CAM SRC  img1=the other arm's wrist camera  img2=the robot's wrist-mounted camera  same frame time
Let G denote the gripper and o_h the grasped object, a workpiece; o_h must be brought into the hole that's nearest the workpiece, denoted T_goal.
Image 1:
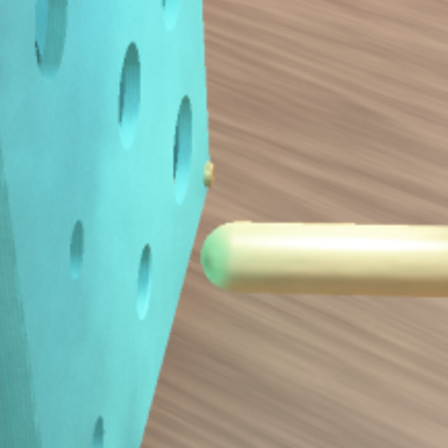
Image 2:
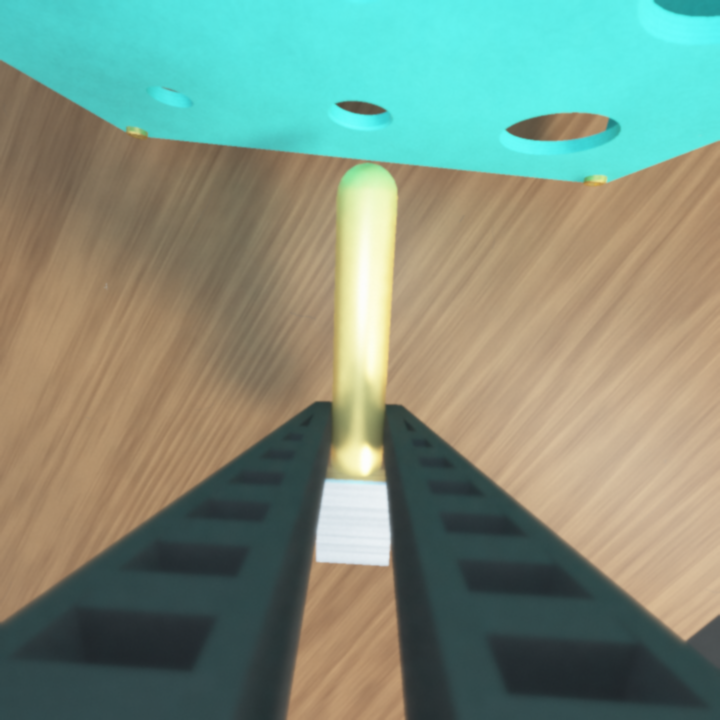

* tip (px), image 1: [201, 256]
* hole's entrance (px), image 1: [144, 281]
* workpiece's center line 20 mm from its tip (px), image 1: [311, 259]
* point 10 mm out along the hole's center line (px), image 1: [198, 285]
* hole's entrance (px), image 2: [360, 116]
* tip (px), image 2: [368, 165]
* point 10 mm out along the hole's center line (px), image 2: [354, 168]
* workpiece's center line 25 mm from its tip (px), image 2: [363, 287]
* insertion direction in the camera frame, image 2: [0.11, -0.96, -0.24]
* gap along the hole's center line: 10 mm
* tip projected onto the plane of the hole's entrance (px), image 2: [374, 108]
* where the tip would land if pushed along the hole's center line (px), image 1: [146, 252]
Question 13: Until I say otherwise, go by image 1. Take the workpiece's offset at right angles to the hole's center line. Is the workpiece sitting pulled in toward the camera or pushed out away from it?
Pulled in toward the camera, 1 mm.
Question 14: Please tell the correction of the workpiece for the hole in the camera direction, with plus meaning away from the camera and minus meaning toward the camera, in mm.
+1 mm
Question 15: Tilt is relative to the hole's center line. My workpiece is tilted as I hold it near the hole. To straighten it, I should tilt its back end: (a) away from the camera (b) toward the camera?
b
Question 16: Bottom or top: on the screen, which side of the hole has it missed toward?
top
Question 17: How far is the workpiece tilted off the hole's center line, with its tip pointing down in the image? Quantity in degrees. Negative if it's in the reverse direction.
3
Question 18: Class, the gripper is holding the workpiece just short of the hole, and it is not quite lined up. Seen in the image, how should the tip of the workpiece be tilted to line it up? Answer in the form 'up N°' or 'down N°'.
up 3°
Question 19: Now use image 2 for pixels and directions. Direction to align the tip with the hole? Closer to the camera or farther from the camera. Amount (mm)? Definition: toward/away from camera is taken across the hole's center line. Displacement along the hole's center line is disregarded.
5 mm farther
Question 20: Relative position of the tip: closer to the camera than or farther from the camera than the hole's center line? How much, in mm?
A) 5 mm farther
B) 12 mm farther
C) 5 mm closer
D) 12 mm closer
C
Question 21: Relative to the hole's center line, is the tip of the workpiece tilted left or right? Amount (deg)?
4 degrees left
